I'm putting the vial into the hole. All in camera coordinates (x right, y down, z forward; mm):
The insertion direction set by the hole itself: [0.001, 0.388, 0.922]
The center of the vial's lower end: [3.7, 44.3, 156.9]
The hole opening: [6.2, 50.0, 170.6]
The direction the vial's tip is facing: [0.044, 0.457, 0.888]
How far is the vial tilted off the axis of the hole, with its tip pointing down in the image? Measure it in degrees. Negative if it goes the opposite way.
+4

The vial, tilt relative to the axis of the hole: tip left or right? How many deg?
2° right

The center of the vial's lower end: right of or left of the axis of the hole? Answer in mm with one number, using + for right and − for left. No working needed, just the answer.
-3
